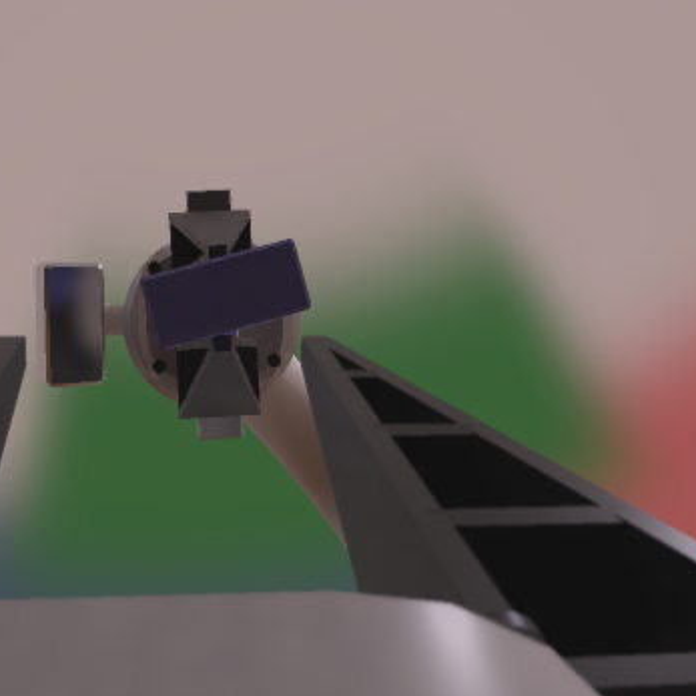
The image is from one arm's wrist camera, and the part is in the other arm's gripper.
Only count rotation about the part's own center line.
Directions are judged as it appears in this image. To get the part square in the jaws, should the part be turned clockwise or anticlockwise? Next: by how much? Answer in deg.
12 degrees clockwise
